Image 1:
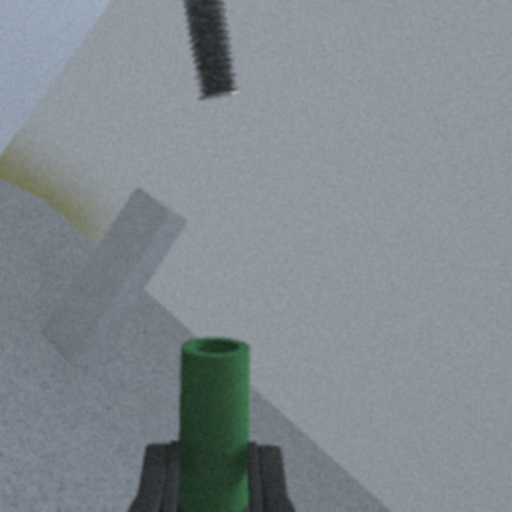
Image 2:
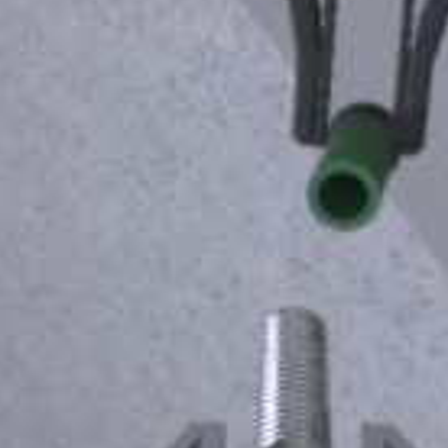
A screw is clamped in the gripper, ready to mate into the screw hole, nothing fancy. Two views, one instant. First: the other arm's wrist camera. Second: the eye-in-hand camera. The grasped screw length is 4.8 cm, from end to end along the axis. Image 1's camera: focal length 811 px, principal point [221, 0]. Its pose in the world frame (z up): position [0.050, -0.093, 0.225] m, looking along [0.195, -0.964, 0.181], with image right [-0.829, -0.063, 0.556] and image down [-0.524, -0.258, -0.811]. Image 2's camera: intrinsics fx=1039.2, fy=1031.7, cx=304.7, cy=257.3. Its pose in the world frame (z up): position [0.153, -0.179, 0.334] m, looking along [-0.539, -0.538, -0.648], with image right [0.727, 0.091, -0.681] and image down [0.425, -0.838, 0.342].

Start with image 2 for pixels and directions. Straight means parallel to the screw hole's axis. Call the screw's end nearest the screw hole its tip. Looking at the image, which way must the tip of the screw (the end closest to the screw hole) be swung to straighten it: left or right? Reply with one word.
right
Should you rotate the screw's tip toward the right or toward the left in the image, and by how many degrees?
Toward the right, 10°
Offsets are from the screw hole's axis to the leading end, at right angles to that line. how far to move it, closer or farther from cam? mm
closer, 1 mm
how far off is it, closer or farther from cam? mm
farther, 1 mm
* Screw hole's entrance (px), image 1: [215, 346]
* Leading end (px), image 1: [219, 97]
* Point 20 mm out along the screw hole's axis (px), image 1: [217, 248]
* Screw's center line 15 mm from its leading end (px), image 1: [208, 31]
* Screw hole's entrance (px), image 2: [343, 196]
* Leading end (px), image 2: [293, 333]
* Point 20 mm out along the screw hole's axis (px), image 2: [327, 238]
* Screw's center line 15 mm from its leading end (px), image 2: [293, 388]
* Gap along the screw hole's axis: 52 mm
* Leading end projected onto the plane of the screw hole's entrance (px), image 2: [343, 204]
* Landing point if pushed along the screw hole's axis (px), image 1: [215, 344]
